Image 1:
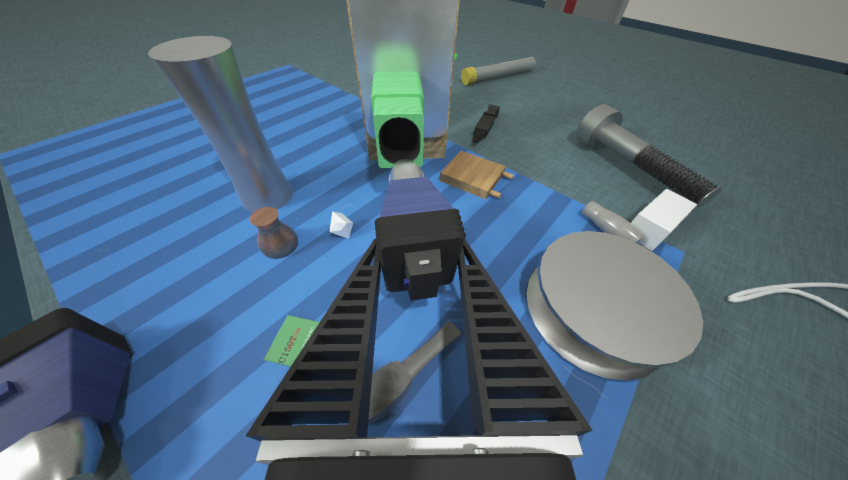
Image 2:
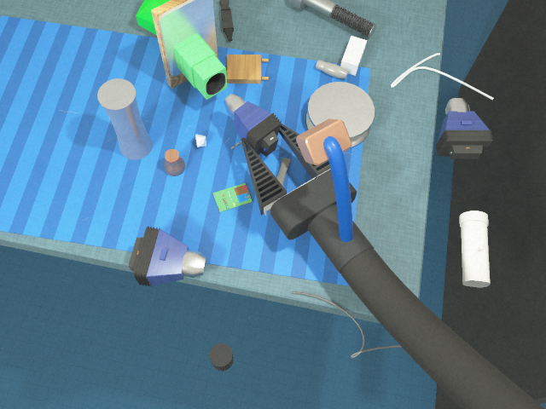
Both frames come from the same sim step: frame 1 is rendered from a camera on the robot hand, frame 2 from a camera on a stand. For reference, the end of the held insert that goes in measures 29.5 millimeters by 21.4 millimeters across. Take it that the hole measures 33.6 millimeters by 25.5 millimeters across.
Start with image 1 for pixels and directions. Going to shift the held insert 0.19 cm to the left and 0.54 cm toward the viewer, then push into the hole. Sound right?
Not yet. Swing the held insert's rear end 5 degrees to the left and 9 degrees toward the viewer, pivoting on its tip. Then make that move, and slide it straight in.
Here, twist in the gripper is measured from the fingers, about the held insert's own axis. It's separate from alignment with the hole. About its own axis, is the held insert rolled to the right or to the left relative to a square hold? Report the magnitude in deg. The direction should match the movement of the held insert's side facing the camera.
1 degree right
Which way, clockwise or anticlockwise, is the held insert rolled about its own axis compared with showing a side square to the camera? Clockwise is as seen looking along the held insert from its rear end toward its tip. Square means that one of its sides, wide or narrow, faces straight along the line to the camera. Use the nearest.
Clockwise
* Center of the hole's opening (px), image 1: x=399, y=142
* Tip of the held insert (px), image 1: x=404, y=170
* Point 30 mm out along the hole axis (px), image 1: x=401, y=170
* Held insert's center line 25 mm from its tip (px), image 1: x=409, y=201
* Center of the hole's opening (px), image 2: x=215, y=84
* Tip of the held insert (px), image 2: x=228, y=99
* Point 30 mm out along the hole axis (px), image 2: x=230, y=101
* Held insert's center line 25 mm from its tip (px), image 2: x=242, y=114
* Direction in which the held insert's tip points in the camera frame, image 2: [-0.65, -0.74, 0.15]
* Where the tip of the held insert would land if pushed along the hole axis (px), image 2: x=217, y=86
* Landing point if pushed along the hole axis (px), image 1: x=403, y=149
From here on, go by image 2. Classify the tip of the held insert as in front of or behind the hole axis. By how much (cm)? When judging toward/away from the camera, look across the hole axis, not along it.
0.57 cm behind
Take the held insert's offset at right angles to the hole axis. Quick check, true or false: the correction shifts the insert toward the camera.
True
